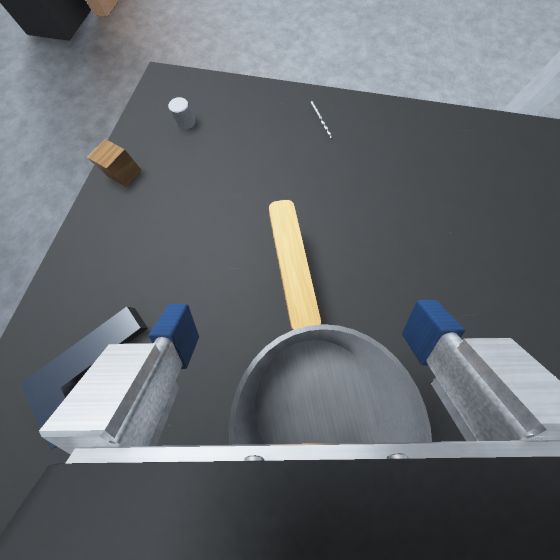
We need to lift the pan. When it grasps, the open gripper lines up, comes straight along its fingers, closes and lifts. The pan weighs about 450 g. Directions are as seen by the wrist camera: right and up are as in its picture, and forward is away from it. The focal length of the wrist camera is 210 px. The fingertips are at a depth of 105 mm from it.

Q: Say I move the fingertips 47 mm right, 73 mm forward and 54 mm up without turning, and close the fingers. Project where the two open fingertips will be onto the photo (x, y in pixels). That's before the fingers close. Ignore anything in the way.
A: (284, 240) and (411, 238)

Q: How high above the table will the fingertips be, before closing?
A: 43 mm

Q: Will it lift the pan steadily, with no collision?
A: No.

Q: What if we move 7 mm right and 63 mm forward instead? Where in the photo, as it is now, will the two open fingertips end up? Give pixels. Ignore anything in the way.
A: (234, 305) and (368, 303)

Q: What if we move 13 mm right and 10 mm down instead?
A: (221, 340) and (434, 337)

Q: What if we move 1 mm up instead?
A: (194, 319) and (408, 316)

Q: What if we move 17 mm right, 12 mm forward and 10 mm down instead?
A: (234, 335) and (426, 332)
